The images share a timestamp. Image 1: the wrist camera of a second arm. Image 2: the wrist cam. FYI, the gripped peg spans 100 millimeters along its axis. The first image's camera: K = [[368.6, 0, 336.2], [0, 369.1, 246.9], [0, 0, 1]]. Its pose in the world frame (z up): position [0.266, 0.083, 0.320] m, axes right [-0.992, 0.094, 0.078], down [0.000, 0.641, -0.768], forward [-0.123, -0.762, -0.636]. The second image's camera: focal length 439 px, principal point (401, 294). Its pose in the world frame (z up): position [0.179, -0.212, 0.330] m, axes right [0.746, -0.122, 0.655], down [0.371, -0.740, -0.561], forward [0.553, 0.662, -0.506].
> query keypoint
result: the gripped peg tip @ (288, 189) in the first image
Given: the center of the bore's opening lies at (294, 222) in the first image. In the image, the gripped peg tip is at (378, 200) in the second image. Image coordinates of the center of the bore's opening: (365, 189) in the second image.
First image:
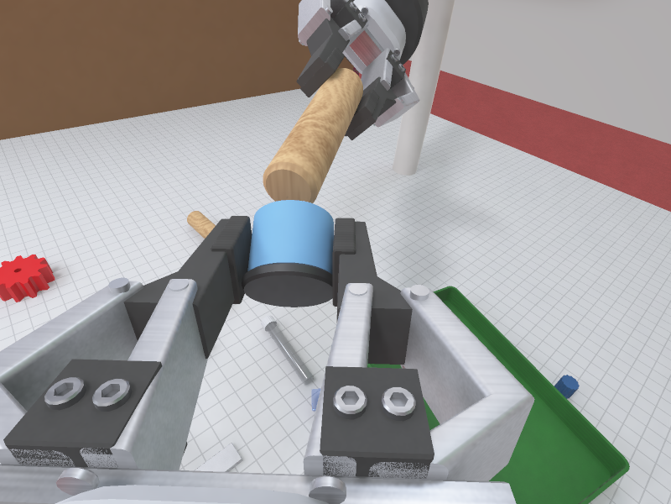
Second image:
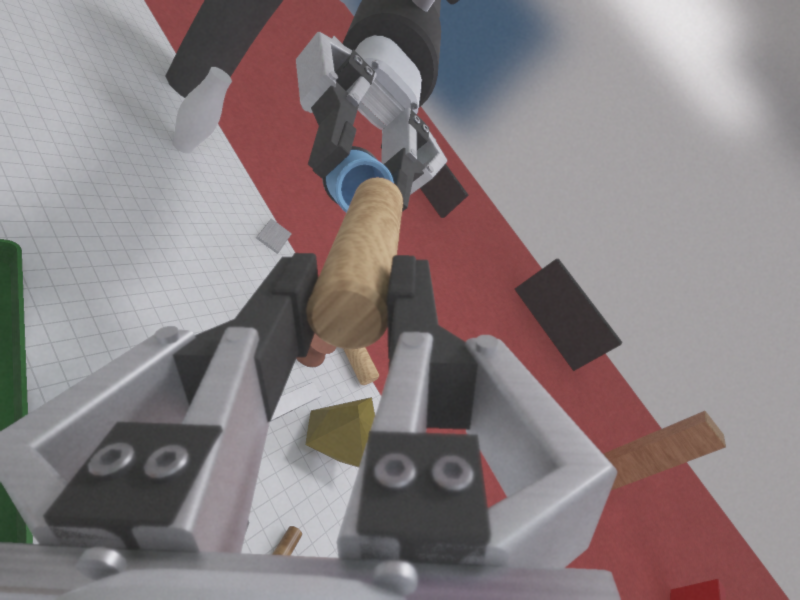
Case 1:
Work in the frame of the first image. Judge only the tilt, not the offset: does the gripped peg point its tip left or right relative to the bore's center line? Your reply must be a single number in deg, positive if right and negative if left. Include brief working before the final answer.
Tip at (288, 189)
50 mm back along its center line: (321, 128)
If it were straight, that would be at (294, 99)
The difference has a component of 29.8 px right
At about 2.14 px/mm, that's 29.8 / 2.14 = 13.9 mm
Its back end leans asin(13.9 / 50) = 16° that way, so its tip points left
Final answer: -16
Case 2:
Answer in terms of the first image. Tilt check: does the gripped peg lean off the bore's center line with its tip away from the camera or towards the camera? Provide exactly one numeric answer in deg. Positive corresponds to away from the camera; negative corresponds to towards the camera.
-15
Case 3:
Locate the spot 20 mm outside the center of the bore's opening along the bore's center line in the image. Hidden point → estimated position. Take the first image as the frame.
(296, 179)
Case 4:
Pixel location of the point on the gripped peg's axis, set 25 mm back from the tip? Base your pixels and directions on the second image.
(373, 220)
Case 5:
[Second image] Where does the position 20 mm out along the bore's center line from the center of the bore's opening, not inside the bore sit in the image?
(376, 200)
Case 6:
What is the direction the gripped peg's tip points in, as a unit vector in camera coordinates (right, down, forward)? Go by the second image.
[0.04, -0.51, 0.86]
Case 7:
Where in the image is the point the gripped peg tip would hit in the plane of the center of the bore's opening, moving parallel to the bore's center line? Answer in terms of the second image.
(370, 192)
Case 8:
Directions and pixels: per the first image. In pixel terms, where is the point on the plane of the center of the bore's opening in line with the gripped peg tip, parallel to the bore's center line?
(286, 221)
